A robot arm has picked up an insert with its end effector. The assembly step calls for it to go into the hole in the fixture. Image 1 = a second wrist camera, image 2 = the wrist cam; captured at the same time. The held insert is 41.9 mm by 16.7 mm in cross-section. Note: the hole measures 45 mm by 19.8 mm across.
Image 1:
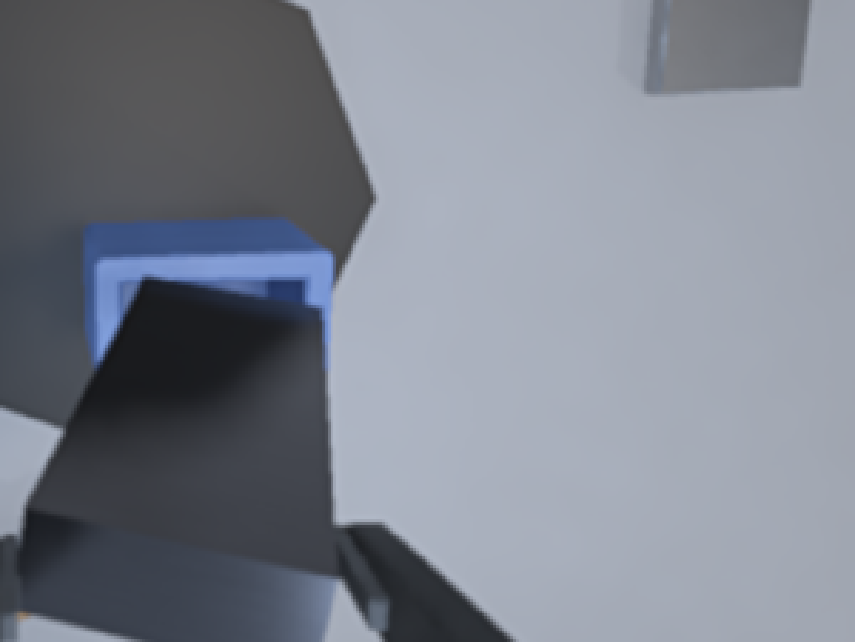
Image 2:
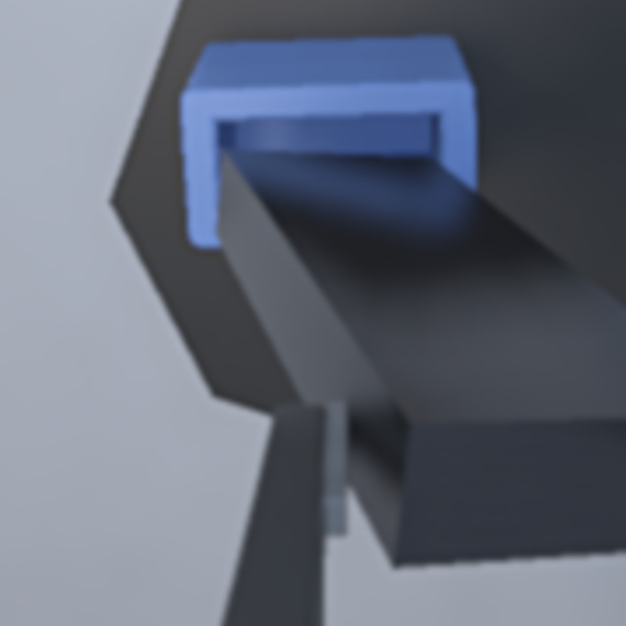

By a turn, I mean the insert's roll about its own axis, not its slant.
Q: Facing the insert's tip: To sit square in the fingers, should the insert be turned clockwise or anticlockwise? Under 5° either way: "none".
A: Clockwise
